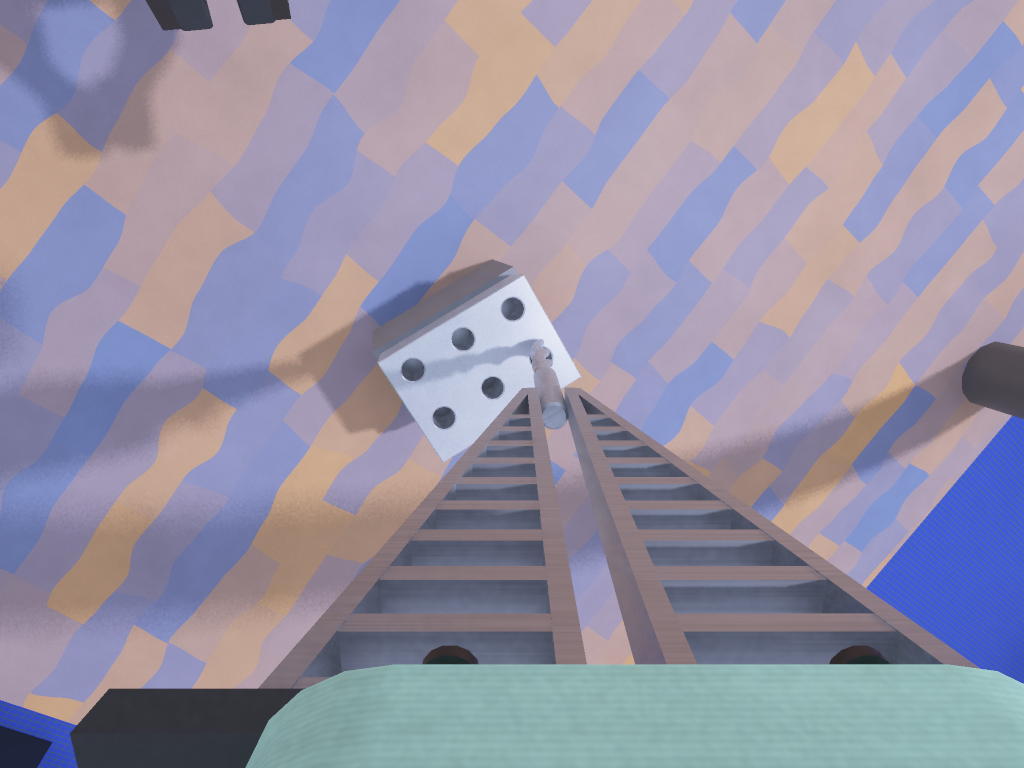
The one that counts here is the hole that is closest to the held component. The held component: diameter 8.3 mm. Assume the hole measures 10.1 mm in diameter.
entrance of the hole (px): (541, 358)
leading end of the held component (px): (538, 347)
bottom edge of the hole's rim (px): (541, 369)
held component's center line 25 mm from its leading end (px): (541, 359)
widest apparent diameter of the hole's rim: 22 px
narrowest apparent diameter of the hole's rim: 21 px
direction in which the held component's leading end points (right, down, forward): [0.00, -0.26, 0.97]
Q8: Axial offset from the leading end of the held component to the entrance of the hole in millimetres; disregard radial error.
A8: Hard to tell when looking along the axis: probably 0 to 26 mm. A look from the side would help.
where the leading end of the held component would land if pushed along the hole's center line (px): (537, 346)
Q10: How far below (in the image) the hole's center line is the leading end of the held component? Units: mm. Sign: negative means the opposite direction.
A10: -5.3
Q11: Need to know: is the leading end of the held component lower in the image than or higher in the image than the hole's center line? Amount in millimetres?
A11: 5.3 mm higher
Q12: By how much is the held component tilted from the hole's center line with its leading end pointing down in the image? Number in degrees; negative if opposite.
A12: -5
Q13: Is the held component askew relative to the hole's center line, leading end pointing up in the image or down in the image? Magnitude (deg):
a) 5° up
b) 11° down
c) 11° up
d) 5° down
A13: a
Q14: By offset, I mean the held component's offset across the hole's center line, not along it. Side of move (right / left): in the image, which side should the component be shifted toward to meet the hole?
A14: Right
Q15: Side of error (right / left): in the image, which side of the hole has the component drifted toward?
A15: Left
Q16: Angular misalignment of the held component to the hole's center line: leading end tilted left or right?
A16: right
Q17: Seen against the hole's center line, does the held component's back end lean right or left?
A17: left
